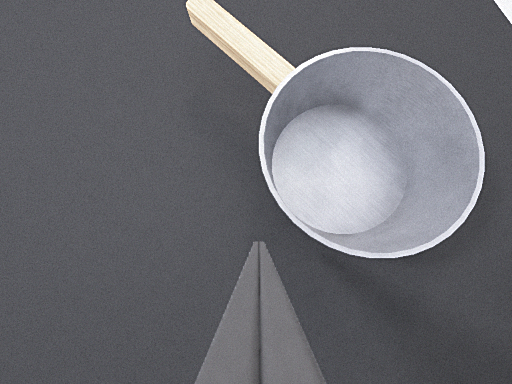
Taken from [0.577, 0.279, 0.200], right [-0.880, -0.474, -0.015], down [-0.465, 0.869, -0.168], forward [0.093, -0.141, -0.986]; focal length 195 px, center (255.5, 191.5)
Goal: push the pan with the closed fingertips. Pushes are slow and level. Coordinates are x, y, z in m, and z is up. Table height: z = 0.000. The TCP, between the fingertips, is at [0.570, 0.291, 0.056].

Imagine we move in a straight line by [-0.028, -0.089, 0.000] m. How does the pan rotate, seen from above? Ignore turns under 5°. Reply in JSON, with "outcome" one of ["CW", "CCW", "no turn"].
{"outcome": "no turn"}

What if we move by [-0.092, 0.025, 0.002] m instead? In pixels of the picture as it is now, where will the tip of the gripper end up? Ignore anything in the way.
[367, 351]

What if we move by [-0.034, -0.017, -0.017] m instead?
[306, 243]
